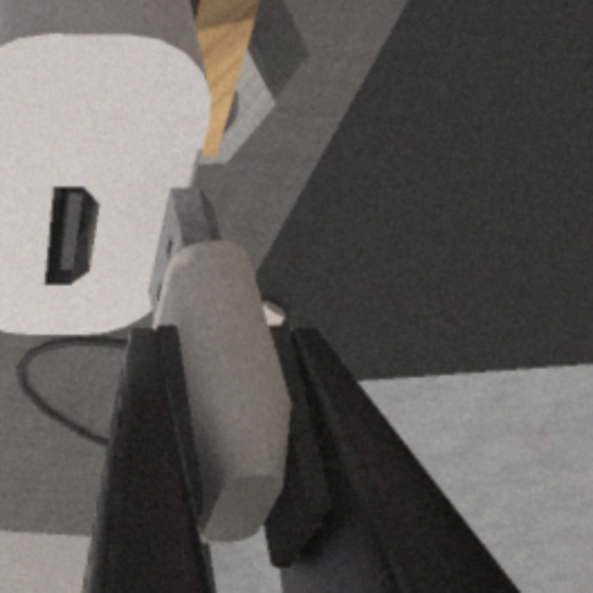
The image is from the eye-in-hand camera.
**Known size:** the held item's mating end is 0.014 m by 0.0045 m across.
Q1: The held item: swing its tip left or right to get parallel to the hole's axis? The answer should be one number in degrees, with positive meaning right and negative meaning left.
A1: +2

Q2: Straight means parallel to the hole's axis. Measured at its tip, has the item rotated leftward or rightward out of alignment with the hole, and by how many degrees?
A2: Leftward, 2°

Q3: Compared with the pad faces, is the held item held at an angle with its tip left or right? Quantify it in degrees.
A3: 2° left

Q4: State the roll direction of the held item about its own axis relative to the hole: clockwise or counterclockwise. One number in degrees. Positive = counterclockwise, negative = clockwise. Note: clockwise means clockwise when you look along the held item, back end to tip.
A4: +1

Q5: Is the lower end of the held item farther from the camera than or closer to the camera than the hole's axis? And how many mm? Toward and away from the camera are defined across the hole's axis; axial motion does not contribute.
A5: 2 mm closer

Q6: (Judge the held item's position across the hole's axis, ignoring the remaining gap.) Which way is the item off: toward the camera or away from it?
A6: Toward the camera, 2 mm.
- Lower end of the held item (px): x=179, y=240
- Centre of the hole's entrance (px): x=71, y=238
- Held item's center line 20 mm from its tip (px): x=215, y=395
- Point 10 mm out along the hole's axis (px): x=76, y=308

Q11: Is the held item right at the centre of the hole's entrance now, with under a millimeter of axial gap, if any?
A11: No
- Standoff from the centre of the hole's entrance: 4 mm
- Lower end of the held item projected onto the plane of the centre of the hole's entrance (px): x=175, y=212
